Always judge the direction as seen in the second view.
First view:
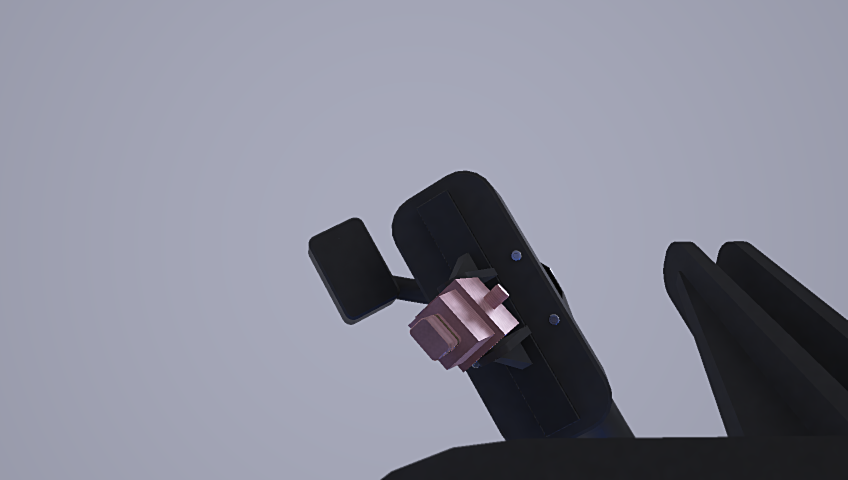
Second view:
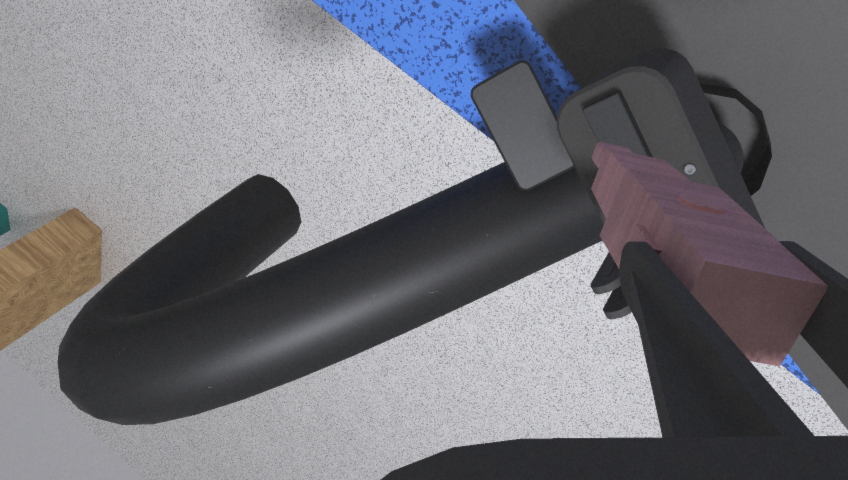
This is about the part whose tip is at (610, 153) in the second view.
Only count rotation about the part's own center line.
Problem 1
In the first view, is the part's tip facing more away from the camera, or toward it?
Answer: Toward
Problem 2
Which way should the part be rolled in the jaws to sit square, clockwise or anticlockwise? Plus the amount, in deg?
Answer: 13° anticlockwise
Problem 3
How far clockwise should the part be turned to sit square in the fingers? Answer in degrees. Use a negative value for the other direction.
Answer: -13
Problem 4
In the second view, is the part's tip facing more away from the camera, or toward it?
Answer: Away
